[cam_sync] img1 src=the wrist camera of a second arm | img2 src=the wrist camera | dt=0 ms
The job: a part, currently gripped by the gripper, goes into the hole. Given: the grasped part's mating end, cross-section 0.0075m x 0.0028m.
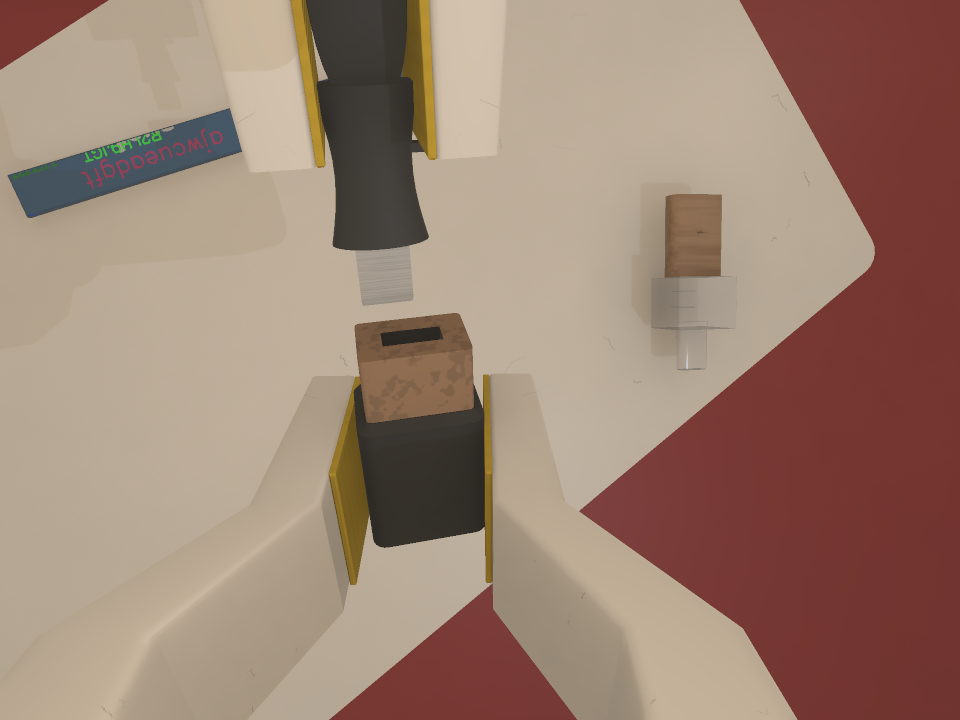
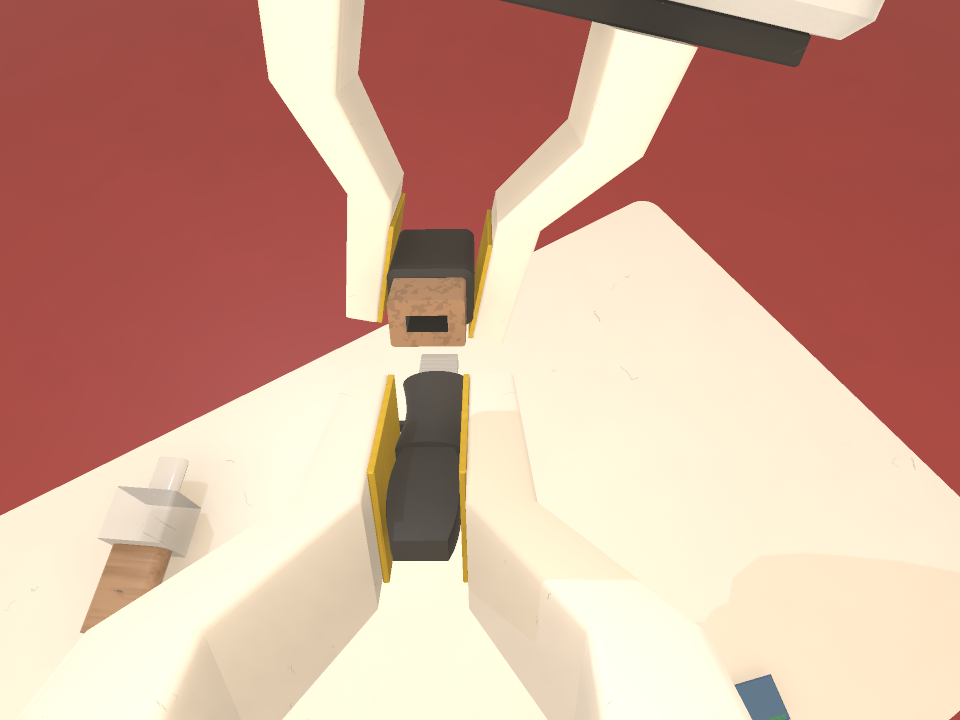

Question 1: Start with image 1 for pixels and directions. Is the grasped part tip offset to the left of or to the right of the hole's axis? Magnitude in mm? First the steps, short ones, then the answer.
Tip at (387, 299), hole at (411, 336)
Gap along the axis ≈ 2.8 mm
Pushed straight in, it lands at (389, 316)
Its miss has a component of 20.5 px to the left
Scale that way ≈ 6.88 px/mm
Offset = 20.5 / 6.88 = 3.0 mm
Answer: left, 3.0 mm
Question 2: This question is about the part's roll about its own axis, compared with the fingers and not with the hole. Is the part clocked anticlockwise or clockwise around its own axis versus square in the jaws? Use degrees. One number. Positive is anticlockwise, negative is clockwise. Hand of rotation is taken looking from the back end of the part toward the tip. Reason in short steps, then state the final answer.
Across its tip, its midline runs from (361, 301) to (412, 296)
Square in the fingers, that would run from (361, 301) to (412, 296)
So it's rolled about 0°
Answer: 0
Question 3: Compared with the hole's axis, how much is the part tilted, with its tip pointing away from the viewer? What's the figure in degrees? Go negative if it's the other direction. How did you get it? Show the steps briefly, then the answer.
If it were straight, the part would be seen about 64° from end-on
It's seen about 64° from end-on
Its back end leans 64 - 64 = 0°
Answer: 0
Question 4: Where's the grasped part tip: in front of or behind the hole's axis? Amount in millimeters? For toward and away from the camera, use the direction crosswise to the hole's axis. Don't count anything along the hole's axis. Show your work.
Image 1: tip at (387, 299), hole at (411, 336)
Image 2: tip at (440, 359), hole at (426, 324)
Let g be the gap along the axis, d the offset away from image 1's camera, and s the offset to the right in image 1
s ≈ -3.0 mm
In image 1 it looks 5.7 mm out along the axis: 0.87 g + 0.49 d + 0.01 s = 5.7
In image 2 it looks 6.8 mm out along the axis: 0.51 g + 0.85 d + 0.11 s = 6.8
Solving: g = 2.8 mm, d = 6.7 mm
Answer: behind, 6.7 mm
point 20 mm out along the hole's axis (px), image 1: (399, 197)
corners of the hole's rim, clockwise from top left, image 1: (380, 333), (439, 326), (443, 339), (382, 346)
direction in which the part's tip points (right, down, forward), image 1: [0.02, 0.85, 0.53]
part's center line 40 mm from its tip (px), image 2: (425, 502)
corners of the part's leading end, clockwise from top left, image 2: (421, 353), (458, 353), (458, 364), (422, 365)
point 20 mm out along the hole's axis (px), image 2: (418, 380)
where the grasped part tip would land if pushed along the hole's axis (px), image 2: (440, 352)
